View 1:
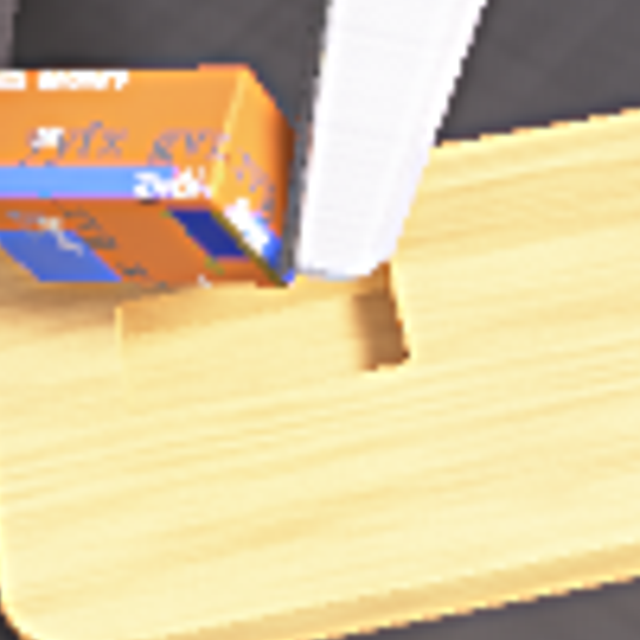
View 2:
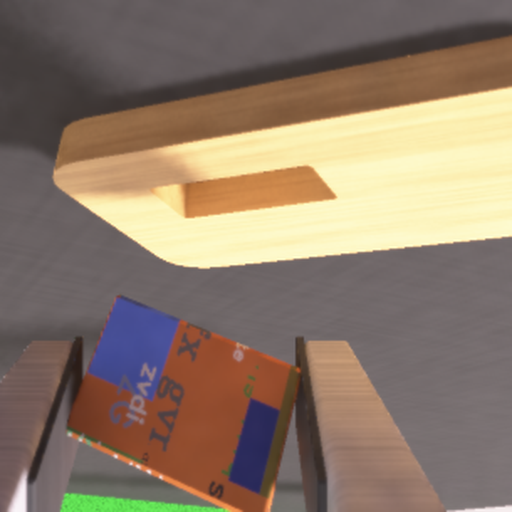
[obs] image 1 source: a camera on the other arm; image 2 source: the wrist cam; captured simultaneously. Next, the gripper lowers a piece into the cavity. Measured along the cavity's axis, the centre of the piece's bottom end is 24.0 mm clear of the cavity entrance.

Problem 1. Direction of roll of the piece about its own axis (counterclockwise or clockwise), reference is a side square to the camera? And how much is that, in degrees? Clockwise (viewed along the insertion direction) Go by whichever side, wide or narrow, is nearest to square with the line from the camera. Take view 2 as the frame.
counterclockwise, 4°

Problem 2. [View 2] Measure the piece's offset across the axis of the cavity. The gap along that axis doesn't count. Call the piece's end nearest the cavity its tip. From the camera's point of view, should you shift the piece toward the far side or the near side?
The near side

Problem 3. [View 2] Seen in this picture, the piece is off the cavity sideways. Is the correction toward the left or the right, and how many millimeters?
Toward the right, 5 mm

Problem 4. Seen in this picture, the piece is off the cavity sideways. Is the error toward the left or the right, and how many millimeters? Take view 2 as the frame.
Toward the left, 5 mm

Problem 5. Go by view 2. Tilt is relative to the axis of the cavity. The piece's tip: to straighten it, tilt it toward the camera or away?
Away, by 7°.

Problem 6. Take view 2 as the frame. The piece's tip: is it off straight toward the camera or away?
Toward, by 7°.

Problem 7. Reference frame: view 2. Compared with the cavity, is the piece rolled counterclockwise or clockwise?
clockwise

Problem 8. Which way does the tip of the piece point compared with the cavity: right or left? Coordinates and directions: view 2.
Right

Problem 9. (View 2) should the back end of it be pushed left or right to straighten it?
right
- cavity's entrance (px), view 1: [260, 333]
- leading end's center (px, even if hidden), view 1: [181, 226]
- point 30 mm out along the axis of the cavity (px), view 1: [223, 186]
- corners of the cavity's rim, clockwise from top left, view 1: [112, 304], [388, 254], [410, 363], [127, 416]
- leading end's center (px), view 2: [208, 335]
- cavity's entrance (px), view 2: [243, 193]
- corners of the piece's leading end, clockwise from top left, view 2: [119, 294], [299, 368], [294, 375], [130, 307]
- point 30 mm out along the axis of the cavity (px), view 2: [237, 375]
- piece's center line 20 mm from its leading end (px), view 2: [165, 474]
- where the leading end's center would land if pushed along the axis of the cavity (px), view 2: [216, 197]
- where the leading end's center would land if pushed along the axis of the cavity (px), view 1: [213, 340]

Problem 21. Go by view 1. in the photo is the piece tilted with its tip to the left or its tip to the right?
right

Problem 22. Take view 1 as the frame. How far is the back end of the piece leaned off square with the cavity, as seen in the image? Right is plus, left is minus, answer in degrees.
-18°

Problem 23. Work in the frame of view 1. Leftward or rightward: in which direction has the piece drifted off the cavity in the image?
Leftward

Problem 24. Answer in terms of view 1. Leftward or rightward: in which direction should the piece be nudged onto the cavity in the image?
Rightward
